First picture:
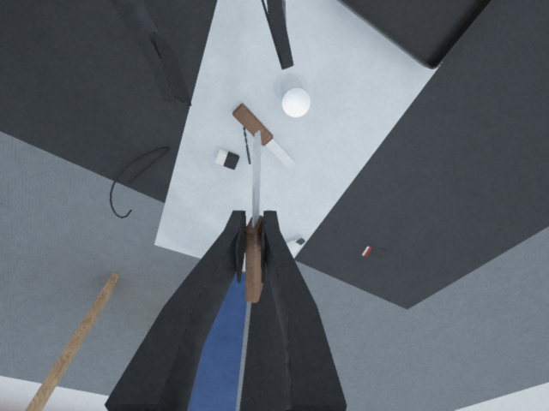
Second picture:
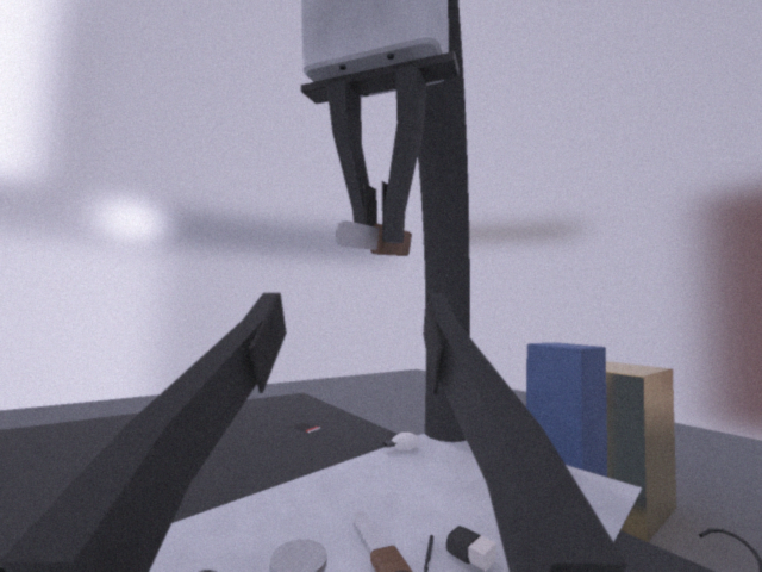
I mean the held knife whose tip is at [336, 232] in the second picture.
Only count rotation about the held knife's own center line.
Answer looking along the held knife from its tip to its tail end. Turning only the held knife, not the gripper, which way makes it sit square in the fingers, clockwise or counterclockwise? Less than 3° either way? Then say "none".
counterclockwise
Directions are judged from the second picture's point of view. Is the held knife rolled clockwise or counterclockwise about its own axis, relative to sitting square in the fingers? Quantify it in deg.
9° clockwise
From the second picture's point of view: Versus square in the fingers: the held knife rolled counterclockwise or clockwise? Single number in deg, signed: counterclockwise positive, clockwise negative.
-9
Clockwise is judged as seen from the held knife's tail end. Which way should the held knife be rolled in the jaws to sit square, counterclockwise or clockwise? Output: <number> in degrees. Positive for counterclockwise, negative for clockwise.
-9
